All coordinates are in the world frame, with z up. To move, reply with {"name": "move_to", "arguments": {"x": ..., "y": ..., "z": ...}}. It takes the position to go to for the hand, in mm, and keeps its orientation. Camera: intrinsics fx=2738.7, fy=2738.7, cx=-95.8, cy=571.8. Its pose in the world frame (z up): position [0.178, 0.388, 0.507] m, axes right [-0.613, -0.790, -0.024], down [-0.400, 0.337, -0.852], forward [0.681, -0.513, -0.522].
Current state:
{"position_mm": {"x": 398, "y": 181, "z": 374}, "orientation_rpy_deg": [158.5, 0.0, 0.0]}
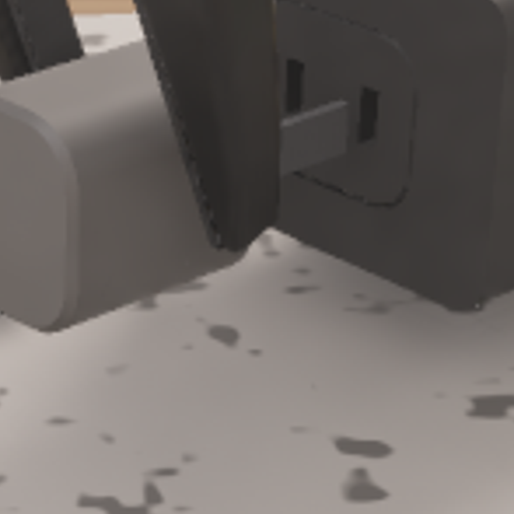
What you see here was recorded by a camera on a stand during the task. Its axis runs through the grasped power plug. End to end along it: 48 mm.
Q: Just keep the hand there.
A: {"name": "move_to", "arguments": {"x": 398, "y": 181, "z": 374}}
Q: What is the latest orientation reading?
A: [158.5, 0.0, 0.0]
